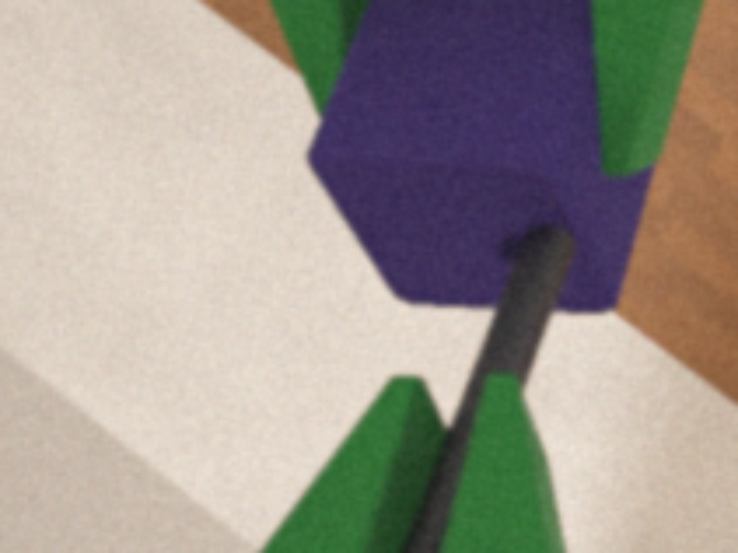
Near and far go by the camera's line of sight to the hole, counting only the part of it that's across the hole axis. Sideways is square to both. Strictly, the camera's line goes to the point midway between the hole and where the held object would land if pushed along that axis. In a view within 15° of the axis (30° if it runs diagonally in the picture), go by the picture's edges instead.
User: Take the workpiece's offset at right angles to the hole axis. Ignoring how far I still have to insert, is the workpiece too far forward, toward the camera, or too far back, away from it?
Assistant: It's too far forward.

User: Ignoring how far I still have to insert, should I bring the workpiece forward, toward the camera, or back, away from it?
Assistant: I should bring it back.

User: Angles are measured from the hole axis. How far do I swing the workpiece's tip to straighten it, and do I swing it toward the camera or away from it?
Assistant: 7°, toward the camera

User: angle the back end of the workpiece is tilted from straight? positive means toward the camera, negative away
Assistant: +7°

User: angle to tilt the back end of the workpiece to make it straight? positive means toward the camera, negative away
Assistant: -7°

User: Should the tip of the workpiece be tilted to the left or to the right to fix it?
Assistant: The tip should be tilted to the left.

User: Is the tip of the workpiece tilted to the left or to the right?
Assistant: The tip is tilted to the right.

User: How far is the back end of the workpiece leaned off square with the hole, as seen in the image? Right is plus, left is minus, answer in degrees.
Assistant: -3°

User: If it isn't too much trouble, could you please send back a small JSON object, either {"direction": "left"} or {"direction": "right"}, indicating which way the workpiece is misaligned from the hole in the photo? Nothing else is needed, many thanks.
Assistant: {"direction": "right"}
